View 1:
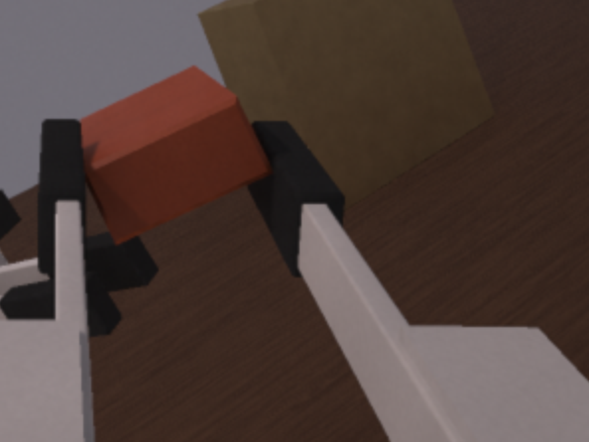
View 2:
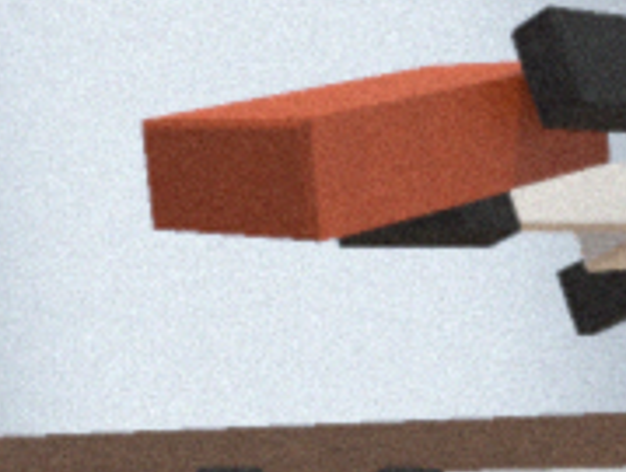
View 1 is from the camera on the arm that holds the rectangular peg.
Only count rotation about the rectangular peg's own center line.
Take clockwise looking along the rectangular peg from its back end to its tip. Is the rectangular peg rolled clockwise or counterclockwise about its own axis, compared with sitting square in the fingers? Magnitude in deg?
counterclockwise, 26°
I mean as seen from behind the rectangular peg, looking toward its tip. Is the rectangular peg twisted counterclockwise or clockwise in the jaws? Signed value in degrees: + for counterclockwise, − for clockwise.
26
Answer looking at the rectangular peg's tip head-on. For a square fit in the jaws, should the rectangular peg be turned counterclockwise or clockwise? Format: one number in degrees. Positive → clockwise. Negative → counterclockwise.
-26
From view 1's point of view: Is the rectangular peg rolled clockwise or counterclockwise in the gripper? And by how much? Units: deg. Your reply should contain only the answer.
counterclockwise, 26°
